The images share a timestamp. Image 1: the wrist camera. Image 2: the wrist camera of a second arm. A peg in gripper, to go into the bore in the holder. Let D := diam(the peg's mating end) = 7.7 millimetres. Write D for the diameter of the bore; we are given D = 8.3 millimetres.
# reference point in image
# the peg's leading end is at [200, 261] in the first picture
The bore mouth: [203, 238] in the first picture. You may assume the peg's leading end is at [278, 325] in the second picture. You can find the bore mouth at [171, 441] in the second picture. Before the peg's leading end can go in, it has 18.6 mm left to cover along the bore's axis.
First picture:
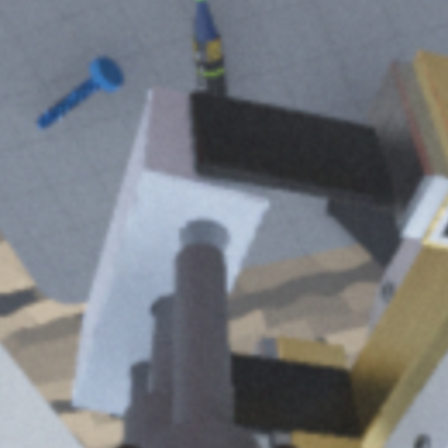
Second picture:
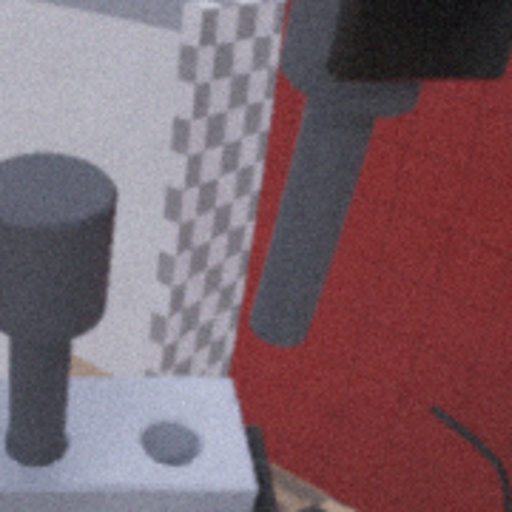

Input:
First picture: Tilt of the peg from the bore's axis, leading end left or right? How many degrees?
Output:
3° left
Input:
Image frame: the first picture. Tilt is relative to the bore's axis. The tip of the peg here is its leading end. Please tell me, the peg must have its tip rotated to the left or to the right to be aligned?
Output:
To the right.
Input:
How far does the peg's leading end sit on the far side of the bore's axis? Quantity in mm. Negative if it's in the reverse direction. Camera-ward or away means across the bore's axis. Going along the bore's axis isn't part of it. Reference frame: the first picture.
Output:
-12
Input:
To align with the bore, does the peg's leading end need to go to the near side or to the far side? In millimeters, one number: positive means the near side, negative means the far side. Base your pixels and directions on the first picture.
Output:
-12
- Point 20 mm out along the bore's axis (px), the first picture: [199, 324]
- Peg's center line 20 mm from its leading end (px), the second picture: [316, 199]
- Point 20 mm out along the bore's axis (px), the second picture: [193, 332]
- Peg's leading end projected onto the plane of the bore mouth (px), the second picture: [249, 423]
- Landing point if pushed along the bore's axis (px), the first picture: [204, 182]
